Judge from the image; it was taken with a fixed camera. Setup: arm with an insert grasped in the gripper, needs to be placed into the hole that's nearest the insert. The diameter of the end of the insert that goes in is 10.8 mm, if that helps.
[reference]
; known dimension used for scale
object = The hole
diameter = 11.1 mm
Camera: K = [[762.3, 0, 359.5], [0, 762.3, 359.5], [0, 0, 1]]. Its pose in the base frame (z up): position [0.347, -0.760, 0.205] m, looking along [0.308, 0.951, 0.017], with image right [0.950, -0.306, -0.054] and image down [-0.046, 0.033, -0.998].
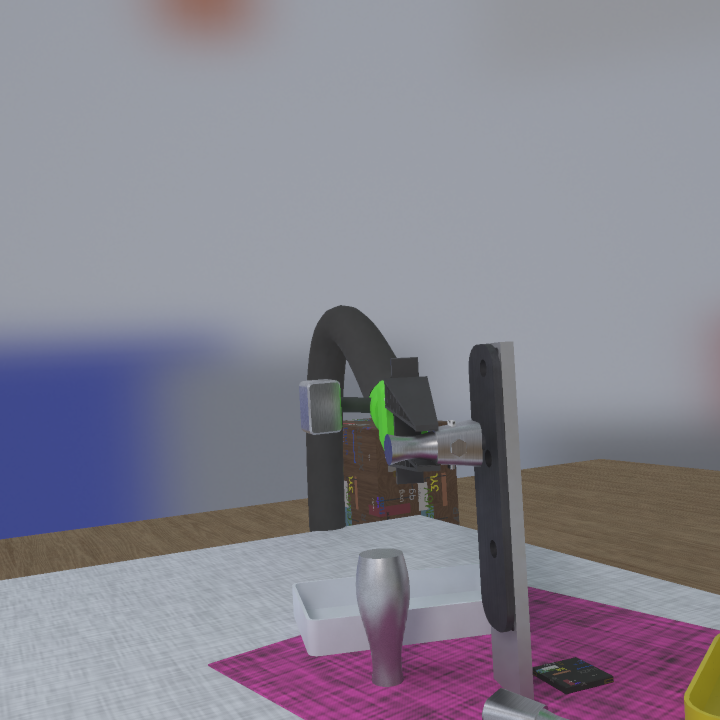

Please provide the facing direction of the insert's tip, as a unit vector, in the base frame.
[1.00, -0.09, 0.00]

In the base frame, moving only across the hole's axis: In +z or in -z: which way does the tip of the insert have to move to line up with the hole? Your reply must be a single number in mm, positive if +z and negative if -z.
-10.6

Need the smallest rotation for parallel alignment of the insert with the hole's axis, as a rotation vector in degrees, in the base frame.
[0, 0, 0]

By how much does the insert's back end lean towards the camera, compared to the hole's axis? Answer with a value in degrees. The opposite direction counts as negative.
0

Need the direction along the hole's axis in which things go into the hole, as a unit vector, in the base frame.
[1.00, -0.09, 0.00]

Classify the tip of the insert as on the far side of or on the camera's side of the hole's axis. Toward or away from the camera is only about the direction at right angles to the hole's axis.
Camera's side

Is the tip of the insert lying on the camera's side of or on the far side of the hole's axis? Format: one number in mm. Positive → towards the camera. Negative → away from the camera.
3.4

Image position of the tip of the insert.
[482, 442]

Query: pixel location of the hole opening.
[488, 458]

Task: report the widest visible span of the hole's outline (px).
18 px

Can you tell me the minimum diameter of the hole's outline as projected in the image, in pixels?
7 px

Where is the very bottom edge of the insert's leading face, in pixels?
[483, 450]

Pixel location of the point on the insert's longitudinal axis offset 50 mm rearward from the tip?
[405, 448]

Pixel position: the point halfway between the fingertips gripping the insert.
[428, 448]

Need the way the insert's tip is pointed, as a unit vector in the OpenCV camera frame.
[0.97, -0.05, 0.22]

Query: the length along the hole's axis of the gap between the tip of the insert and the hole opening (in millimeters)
3.9 mm

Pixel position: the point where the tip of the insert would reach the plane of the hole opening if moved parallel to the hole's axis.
[488, 441]

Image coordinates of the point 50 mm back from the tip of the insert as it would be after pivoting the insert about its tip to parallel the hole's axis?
[405, 448]

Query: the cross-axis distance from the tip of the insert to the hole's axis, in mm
10.8 mm
